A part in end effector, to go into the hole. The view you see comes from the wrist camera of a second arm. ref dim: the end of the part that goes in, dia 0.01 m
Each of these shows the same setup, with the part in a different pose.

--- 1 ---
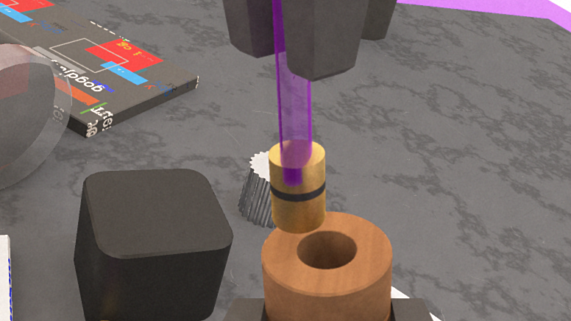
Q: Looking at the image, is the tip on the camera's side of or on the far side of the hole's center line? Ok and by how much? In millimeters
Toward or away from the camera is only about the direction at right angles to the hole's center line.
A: far side, 1.5 mm
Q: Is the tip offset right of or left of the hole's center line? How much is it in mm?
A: left, 4.9 mm
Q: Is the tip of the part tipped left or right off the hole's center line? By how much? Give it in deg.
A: 0 degrees

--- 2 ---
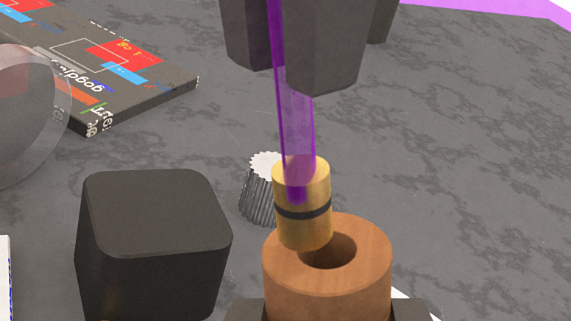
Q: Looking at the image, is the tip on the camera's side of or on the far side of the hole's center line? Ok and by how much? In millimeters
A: camera's side, 3.0 mm
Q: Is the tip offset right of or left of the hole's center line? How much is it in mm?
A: left, 3.8 mm
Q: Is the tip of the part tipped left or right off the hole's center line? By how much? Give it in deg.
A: right, 2 degrees

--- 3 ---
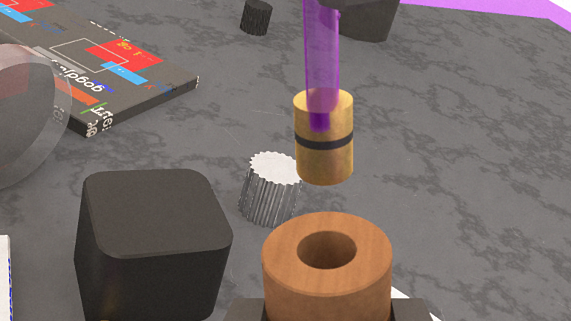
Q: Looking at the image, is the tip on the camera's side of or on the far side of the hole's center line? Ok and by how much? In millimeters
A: 0.0 mm
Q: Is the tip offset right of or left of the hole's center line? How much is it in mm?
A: 0.0 mm
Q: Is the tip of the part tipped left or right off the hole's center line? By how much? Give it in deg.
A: 0 degrees

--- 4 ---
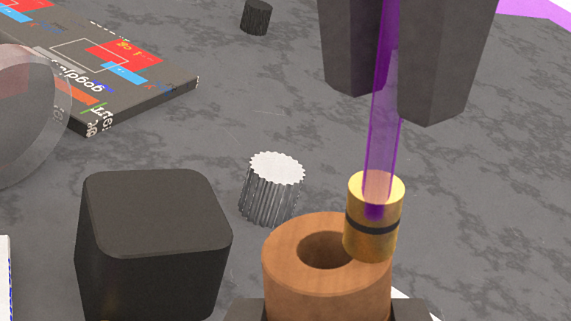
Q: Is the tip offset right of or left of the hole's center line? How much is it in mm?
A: right, 7.9 mm
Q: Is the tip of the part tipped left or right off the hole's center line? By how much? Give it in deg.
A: left, 5 degrees

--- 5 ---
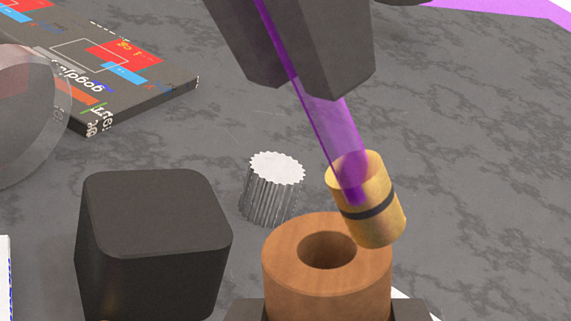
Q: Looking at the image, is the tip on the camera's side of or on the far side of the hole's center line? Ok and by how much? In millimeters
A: camera's side, 4.7 mm
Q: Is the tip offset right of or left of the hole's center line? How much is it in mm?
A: right, 9.6 mm
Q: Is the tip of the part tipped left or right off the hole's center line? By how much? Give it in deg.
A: right, 19 degrees

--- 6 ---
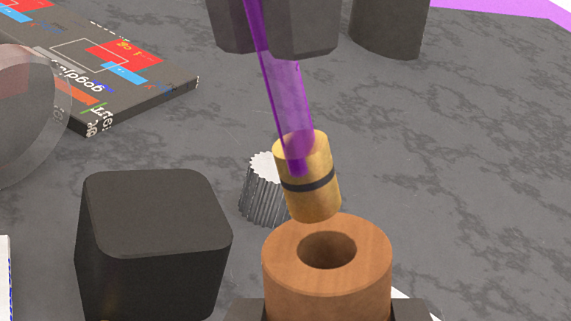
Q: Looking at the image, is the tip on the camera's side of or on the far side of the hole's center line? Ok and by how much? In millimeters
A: far side, 1.9 mm
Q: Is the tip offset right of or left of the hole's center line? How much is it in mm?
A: left, 1.8 mm
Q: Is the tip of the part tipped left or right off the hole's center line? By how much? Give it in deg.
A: right, 10 degrees

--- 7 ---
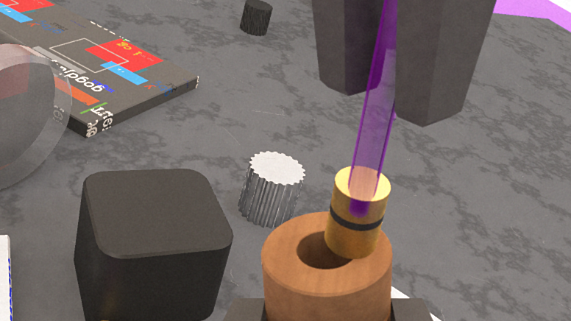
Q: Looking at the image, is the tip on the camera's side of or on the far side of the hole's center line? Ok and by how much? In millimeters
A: far side, 0.9 mm
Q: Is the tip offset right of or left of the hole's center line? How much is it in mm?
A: right, 4.5 mm
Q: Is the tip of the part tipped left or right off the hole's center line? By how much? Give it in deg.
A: left, 9 degrees

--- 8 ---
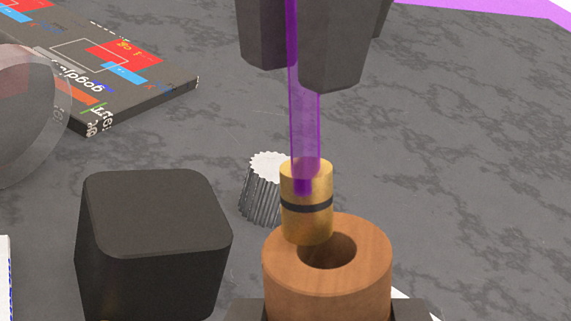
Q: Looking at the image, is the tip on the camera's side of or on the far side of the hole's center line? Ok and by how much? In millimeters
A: far side, 4.2 mm
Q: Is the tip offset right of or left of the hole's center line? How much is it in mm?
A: left, 3.5 mm
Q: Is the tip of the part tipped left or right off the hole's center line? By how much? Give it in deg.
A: left, 1 degree
